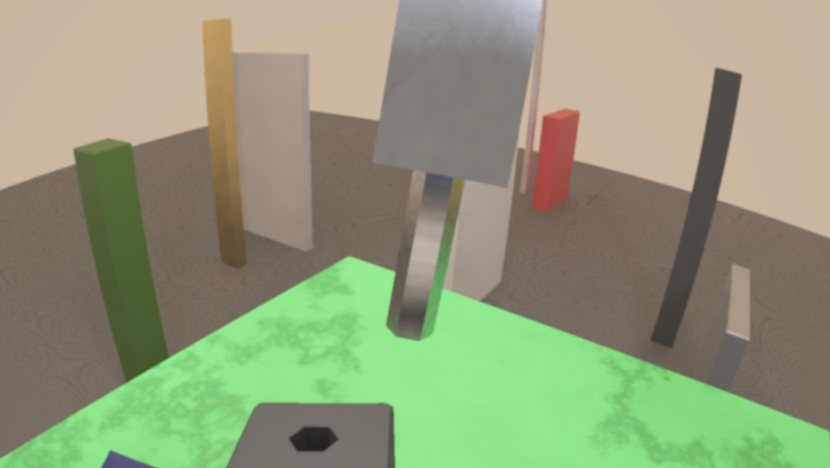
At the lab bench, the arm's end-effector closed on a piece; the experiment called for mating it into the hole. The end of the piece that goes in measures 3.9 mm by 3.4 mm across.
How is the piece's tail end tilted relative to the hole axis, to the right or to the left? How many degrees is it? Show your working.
Tip at (408, 331)
20 mm back along its center line: (456, 80)
If it were straight, that would be at (401, 76)
The difference has a component of 53.3 px to the right
At about 13.59 px/mm, that's 53.3 / 13.59 = 3.9 mm
Its tail end leans asin(3.9 / 20) = 11° that way, so its tip points to the left
=> Right, 11°

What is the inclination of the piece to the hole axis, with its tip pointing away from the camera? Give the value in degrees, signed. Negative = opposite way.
+2

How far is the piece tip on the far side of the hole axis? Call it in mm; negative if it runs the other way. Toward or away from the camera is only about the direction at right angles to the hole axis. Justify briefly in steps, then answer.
Tip at (408, 331), hole at (313, 438)
Gap along the axis ≈ 10.3 mm
Pushed straight in, it lands at (410, 436)
Its miss has a component of 3.6 px nearer to the camera
Scale that way ≈ 6.24 px/mm
Offset = 3.6 / 6.24 = 0.6 mm
=> -0.6

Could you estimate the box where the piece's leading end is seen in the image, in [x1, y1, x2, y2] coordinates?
[386, 321, 431, 341]

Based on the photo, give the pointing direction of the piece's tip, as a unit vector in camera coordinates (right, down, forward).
[-0.16, 0.92, 0.35]

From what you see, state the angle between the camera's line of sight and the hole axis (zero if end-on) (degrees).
56°

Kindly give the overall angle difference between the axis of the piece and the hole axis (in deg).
11°
